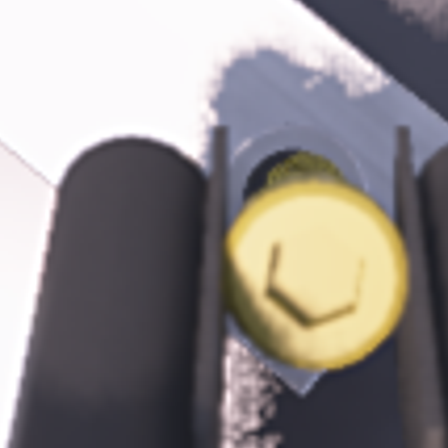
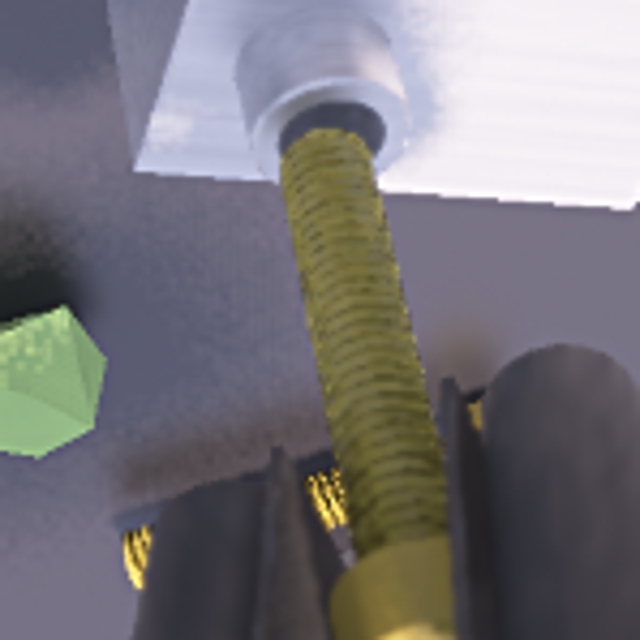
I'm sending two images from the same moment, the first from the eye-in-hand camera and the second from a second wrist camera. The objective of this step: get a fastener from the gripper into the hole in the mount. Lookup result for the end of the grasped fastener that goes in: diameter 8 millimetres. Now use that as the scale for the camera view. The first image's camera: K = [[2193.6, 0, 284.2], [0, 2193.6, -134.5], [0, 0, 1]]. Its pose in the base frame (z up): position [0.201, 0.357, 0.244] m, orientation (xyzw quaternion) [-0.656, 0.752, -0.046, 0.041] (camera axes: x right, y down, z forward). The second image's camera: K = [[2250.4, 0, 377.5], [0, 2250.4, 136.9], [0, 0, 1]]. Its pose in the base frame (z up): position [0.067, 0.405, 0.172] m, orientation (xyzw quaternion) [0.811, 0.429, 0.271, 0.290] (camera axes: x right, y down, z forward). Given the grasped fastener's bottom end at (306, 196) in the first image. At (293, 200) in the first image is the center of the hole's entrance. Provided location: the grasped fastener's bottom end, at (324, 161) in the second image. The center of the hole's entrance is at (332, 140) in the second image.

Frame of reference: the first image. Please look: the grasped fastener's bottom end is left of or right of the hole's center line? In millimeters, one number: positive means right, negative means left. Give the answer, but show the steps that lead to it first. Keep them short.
Leading end at (306, 196), hole at (293, 200)
Gap along the axis ≈ 1.6 mm
Pushed straight in, it lands at (306, 196)
Its miss has a component of 13.3 px right
Scale that way ≈ 11.0 px/mm
Offset = 13.3 / 11.0 = 1.2 mm
Answer: 1.2
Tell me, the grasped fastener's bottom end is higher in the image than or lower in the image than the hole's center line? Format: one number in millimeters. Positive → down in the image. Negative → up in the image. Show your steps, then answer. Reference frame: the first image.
Leading end at (306, 196), hole at (293, 200)
Gap along the axis ≈ 1.6 mm
Pushed straight in, it lands at (306, 196)
Its miss has a component of 4.3 px up in the image
Scale that way ≈ 11.12 px/mm
Offset = 4.3 / 11.12 = 0.4 mm
Answer: -0.4
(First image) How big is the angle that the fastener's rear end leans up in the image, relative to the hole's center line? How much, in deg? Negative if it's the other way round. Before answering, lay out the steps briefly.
Leading end at (306, 196)
50 mm back along its center line: (313, 273)
If it were straight, that would be at (313, 216)
The difference has a component of 56.2 px down in the image
At about 15.02 px/mm, that's 56.2 / 15.02 = 3.7 mm
Its rear end leans asin(3.7 / 50) = 4° that way, so its leading end points up in the image
Answer: -4
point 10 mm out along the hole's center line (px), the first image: (293, 203)
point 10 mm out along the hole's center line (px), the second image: (354, 227)
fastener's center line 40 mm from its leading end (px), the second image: (406, 540)
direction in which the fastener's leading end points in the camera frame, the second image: [-0.16, -0.66, 0.74]
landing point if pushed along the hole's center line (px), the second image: (320, 148)
